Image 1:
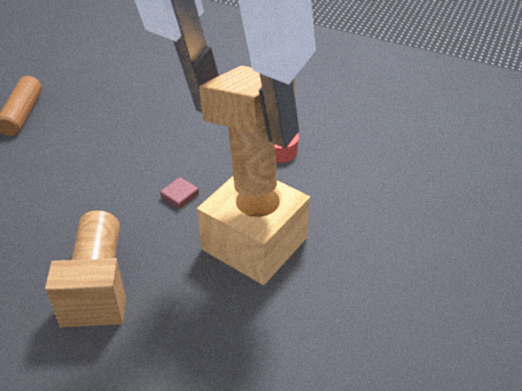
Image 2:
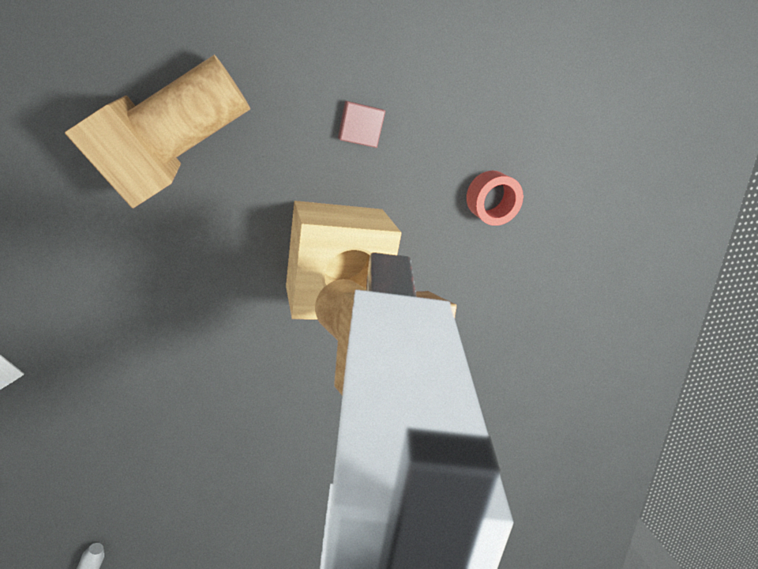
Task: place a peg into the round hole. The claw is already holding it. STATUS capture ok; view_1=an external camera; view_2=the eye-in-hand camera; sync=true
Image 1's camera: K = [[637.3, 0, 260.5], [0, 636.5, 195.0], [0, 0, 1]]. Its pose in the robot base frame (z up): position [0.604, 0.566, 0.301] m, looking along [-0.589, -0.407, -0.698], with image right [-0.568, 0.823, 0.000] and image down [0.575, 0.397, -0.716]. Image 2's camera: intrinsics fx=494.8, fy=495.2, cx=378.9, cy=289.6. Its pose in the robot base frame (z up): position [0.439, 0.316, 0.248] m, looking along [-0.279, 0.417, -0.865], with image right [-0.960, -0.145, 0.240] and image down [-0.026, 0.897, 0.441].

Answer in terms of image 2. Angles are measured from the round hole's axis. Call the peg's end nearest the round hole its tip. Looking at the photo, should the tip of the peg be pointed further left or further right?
It should be pointed further right.
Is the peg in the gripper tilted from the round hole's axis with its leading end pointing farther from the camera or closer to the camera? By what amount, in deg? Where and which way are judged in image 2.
farther, 6.0°
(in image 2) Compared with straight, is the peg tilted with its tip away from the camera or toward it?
It's tilted with its tip away from the camera.
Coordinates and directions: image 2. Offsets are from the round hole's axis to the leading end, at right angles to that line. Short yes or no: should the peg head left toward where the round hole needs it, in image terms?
No
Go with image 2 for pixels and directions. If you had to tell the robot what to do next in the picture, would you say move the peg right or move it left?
I'd say move it right.
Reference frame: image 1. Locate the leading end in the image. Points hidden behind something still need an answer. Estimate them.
(255, 185)
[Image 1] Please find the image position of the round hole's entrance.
(257, 199)
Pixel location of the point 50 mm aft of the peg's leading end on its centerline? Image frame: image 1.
(248, 101)
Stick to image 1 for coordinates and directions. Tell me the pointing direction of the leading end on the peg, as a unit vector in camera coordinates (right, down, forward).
[0.07, 0.87, 0.49]
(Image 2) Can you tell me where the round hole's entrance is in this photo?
(352, 276)
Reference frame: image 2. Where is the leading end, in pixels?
(341, 305)
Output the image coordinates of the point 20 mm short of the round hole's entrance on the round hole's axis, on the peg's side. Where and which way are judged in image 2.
(361, 295)
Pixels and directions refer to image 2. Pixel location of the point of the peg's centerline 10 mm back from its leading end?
(349, 312)
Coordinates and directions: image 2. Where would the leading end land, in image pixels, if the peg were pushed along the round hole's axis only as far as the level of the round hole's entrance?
(333, 285)
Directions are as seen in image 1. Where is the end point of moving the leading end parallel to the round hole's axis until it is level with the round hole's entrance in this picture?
(255, 211)
